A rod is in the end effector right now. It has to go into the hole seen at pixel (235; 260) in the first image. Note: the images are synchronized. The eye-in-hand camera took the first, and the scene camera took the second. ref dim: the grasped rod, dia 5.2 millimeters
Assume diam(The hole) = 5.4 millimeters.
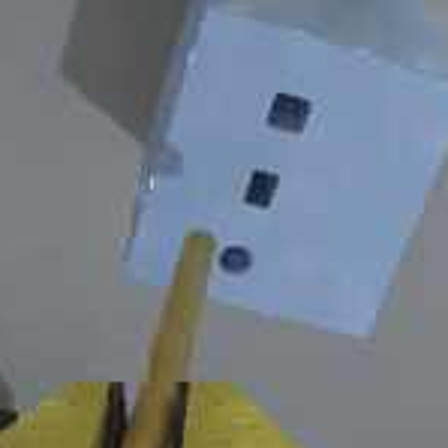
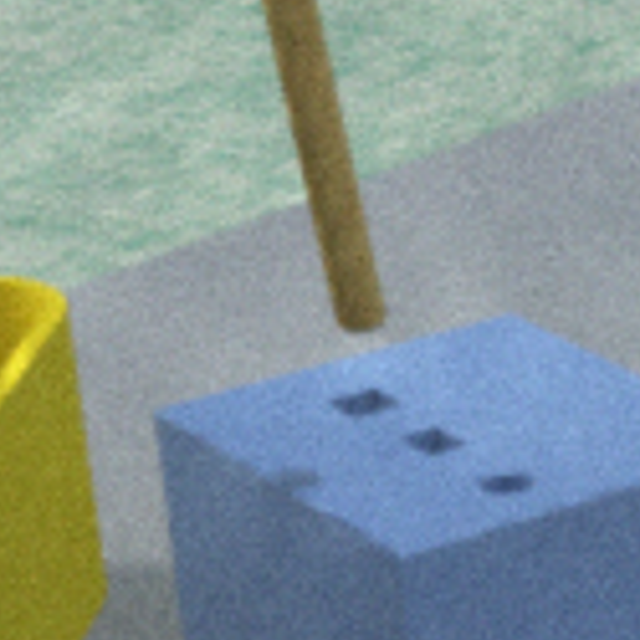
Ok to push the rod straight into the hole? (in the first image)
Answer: Not yet. Tilt the rod's rear end 5° to the right and 4° away from the viewer, pivoting on its tip. Shift the rod 5.7 mm to the right and 12.3 mm away from the viewer. Then slide it straight in.

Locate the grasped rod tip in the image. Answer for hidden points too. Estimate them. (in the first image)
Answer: x=200, y=242

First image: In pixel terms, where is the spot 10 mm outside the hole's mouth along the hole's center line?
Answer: x=235, y=291

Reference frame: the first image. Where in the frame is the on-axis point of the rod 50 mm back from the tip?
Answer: x=151, y=426

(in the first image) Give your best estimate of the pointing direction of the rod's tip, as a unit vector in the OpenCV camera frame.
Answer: [0.08, -0.36, 0.93]

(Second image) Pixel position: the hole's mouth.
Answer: x=505, y=481

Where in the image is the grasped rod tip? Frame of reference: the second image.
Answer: x=363, y=326

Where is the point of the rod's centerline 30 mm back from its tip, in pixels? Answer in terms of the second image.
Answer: x=298, y=42

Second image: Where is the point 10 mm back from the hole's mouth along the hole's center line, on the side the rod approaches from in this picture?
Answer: x=498, y=390

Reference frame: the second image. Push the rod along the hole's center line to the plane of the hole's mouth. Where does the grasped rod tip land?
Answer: x=378, y=474

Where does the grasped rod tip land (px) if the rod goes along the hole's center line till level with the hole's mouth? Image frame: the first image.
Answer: x=203, y=195

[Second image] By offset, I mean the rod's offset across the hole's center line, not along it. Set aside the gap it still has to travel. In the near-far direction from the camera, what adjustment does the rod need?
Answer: Move it nearer the camera.
